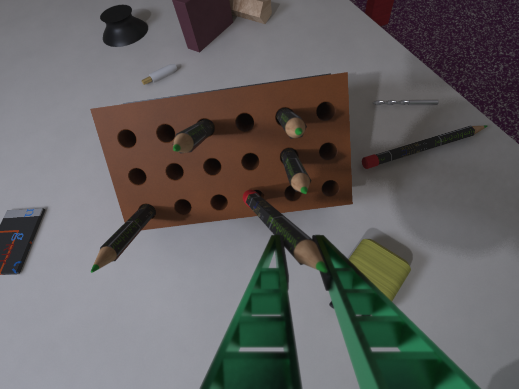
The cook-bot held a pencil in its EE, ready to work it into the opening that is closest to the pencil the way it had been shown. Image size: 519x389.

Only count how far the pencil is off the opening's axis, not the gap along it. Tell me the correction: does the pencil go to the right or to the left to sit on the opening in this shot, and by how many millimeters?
To the right, 3.9 millimeters

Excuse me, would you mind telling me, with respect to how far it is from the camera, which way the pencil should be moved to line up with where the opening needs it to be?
Farther from the camera

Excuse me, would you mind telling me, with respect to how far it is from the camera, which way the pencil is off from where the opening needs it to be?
Too near the camera

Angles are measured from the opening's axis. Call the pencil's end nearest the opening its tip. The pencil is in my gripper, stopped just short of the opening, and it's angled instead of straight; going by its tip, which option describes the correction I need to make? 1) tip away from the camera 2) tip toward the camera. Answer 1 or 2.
2

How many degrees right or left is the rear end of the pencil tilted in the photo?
13° right.

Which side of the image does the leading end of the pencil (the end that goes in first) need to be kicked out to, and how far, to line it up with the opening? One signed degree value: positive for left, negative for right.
-13°
